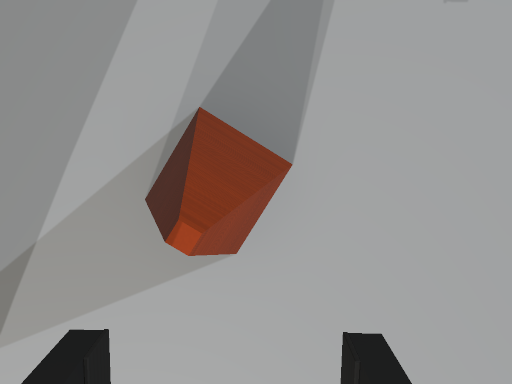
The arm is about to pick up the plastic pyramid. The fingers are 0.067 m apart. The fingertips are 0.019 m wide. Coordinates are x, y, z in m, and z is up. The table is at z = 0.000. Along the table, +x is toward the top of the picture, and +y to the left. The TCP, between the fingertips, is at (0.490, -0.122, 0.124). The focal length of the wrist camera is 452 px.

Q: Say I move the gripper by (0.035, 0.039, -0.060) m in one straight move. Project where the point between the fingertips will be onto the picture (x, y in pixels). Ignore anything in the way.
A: (138, 206)

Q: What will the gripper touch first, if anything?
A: The plastic pyramid

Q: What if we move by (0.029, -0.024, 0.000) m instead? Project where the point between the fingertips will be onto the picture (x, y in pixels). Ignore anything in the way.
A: (310, 265)

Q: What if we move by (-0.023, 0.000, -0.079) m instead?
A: (236, 319)

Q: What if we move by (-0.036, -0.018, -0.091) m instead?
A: (273, 333)

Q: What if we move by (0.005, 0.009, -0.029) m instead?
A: (205, 304)
